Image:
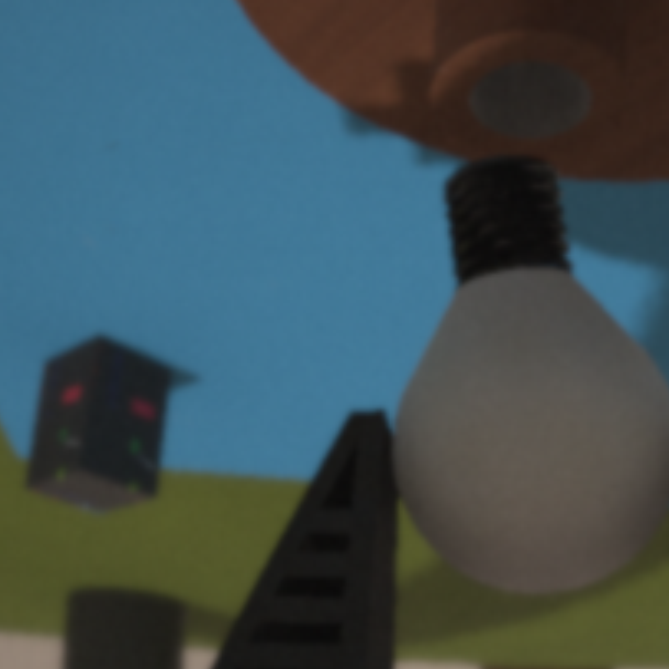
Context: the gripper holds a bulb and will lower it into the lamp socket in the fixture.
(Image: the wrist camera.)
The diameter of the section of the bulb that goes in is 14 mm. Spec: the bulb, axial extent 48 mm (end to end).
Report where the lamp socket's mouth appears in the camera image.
x=530, y=101
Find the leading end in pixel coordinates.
x=500, y=178
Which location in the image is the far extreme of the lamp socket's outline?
x=530, y=138
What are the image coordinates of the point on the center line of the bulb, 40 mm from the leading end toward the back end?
x=546, y=518
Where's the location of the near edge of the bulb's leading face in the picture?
x=500, y=153
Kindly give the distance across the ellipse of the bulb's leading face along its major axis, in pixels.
115 px
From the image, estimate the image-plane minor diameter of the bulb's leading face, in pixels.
47 px
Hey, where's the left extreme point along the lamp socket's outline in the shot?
x=470, y=102
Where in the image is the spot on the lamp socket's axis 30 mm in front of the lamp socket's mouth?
x=534, y=319
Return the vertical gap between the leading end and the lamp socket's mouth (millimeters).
9.5 mm
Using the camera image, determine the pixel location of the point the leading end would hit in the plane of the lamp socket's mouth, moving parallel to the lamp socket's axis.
x=500, y=116
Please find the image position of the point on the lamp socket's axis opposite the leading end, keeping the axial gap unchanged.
x=531, y=163
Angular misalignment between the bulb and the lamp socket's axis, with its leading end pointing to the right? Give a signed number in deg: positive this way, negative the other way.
-7
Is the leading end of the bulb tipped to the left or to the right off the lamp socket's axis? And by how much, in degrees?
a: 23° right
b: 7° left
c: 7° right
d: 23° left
b
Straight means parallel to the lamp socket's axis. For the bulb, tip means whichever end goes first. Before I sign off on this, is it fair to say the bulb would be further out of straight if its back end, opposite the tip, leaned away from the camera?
Yes
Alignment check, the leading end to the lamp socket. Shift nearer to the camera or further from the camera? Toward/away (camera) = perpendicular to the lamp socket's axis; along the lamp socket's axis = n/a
nearer
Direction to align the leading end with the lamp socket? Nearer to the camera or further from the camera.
nearer
